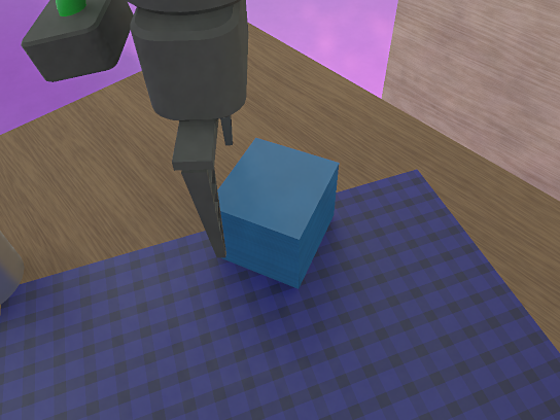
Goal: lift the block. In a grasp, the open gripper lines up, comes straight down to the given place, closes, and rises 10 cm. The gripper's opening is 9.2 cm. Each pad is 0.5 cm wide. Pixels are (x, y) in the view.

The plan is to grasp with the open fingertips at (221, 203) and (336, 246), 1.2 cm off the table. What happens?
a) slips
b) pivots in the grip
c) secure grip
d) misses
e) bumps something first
c
